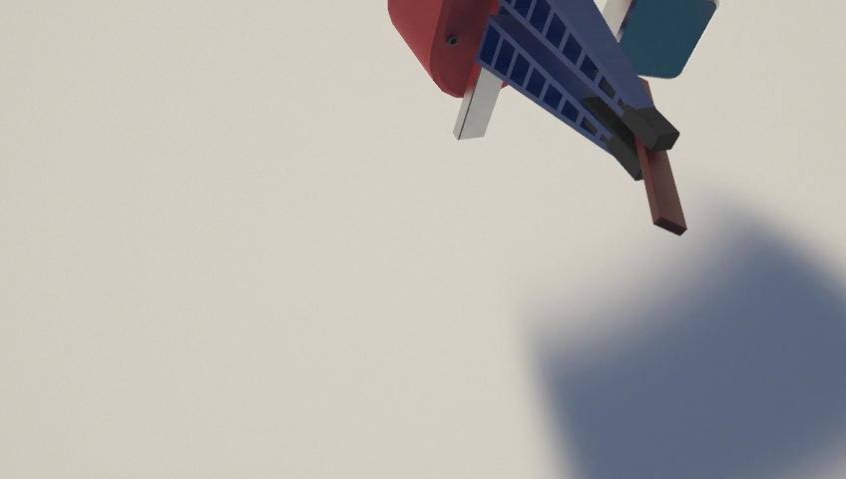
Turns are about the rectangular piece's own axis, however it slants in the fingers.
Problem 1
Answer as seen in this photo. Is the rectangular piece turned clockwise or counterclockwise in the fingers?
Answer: clockwise

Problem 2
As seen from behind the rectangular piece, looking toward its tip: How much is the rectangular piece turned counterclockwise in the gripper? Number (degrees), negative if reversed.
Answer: 13

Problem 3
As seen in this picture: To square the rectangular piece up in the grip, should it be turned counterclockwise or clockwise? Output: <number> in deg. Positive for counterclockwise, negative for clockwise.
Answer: 13

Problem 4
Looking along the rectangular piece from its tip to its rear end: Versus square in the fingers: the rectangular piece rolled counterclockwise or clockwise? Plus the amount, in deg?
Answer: 13° clockwise
